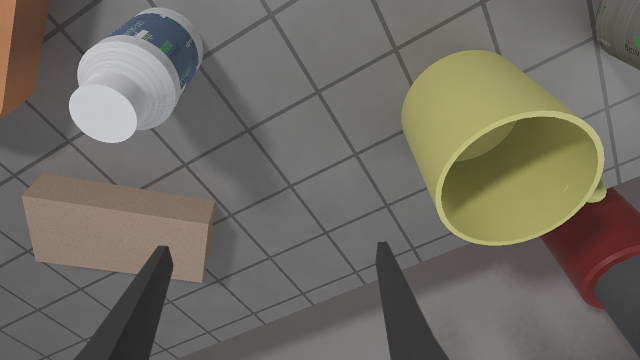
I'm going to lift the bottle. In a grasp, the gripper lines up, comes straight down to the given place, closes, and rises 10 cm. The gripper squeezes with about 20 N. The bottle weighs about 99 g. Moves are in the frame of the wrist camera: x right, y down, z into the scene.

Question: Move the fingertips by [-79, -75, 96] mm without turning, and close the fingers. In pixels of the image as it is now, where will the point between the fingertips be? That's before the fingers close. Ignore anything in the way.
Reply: [148, 82]

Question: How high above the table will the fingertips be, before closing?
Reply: 50 mm

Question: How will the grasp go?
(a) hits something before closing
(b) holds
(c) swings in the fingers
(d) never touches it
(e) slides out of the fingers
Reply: b
